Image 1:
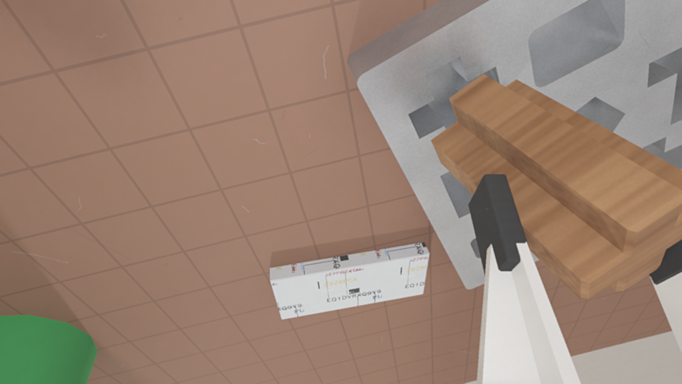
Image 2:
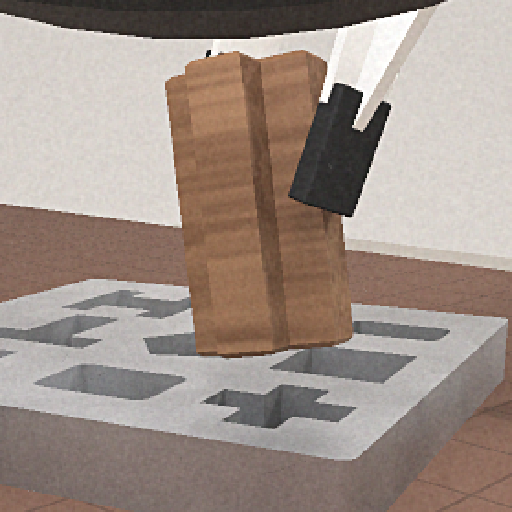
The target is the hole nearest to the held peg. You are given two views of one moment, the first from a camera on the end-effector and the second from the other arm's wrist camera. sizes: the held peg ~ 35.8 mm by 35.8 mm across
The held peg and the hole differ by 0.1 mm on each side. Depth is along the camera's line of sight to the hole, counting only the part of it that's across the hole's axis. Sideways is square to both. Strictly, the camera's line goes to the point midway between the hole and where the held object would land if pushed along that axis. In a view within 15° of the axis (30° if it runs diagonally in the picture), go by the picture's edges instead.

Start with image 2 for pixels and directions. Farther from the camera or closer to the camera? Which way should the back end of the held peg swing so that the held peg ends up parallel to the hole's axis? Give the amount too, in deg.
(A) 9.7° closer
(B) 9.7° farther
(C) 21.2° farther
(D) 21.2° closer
A
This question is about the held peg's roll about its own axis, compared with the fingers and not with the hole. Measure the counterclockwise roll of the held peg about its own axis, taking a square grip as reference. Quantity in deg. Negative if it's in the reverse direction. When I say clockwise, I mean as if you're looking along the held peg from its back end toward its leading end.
29.3
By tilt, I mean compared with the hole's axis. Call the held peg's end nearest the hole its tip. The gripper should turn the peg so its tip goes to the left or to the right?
So the tip goes to the left.
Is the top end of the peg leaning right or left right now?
Left
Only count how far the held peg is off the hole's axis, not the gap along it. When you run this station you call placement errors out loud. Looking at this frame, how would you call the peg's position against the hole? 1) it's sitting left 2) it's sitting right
1
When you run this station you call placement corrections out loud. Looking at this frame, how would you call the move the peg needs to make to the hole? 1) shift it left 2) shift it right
2
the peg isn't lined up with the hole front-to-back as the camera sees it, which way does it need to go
forward, toward the camera
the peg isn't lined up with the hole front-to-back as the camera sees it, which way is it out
back, away from the camera
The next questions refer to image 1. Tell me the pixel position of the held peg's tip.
(474, 121)
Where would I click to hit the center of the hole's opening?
(455, 104)
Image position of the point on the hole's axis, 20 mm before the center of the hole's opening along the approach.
(478, 130)
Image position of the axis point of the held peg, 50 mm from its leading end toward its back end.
(591, 208)
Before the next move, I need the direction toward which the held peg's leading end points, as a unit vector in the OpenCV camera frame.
[-0.37, -0.60, 0.71]
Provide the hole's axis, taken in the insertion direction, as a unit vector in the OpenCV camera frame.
[-0.16, -0.64, 0.75]
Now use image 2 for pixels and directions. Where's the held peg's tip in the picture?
(275, 349)
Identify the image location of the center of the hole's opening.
(278, 405)
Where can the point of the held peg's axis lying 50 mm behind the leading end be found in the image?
(252, 138)
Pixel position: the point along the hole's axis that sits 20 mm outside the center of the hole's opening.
(280, 324)
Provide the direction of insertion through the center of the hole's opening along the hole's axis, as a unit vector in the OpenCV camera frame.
[-0.01, 0.96, 0.29]
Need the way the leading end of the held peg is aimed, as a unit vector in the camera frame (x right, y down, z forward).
[0.11, 0.99, 0.12]
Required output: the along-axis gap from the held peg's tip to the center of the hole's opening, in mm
13.6 mm
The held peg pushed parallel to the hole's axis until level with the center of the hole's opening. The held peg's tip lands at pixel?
(274, 403)
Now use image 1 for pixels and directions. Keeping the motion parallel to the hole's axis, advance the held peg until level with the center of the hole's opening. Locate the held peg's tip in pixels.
(459, 104)
